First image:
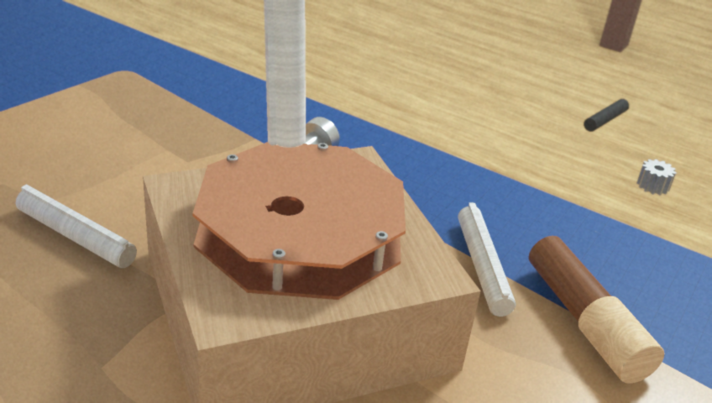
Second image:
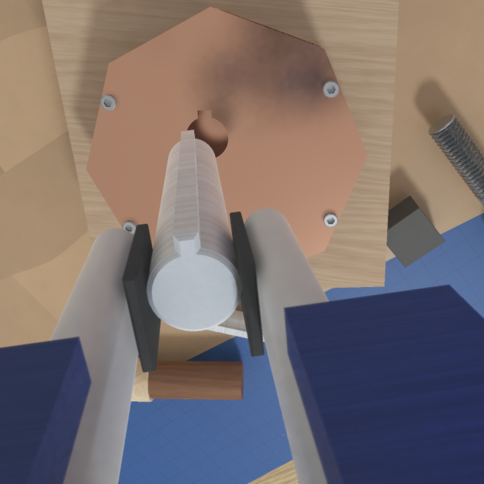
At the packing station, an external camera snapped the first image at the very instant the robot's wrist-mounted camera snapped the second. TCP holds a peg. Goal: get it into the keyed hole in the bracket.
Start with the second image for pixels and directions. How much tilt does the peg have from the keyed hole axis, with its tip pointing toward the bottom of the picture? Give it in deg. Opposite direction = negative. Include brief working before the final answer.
Tip at [192, 161]
50 mm back along its center line: [193, 206]
If it were straight, that would be at [162, 210]
The difference has a component of 3.5 px toward the top of the picture
At about 3.61 px/mm, that's 3.5 / 3.61 = 1.0 mm
Its tail end leans asin(1.0 / 50) = 1° that way, so its tip points toward the bottom of the picture
Answer: 1
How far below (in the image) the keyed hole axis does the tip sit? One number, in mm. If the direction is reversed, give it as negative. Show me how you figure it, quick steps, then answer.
Tip at [192, 161], keyed hole at [206, 138]
Gap along the axis ≈ 40.5 mm
Pushed straight in, it lands at [207, 136]
Its miss has a component of 1.5 px toward the top of the picture
Scale that way ≈ 2.35 px/mm
Offset = 1.5 / 2.35 = 0.6 mm
Answer: -0.6
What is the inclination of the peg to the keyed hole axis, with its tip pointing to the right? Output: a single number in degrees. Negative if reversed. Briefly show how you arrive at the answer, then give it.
Tip at [192, 161]
50 mm back along its center line: [193, 206]
If it were straight, that would be at [162, 210]
The difference has a component of 30.6 px to the right
At about 3.79 px/mm, that's 30.6 / 3.79 = 8.1 mm
Its tail end leans asin(8.1 / 50) = 9° that way, so its tip points to the left
Answer: -9
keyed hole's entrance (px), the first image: [287, 205]
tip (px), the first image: [289, 142]
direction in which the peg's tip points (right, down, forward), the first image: [-0.02, 0.90, 0.44]
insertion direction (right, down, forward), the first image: [-0.09, 0.82, 0.56]
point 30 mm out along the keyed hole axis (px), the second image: [196, 155]
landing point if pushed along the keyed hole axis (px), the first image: [286, 205]
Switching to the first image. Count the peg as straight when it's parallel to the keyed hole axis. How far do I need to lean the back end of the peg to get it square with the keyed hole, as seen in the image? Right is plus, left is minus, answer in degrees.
4°
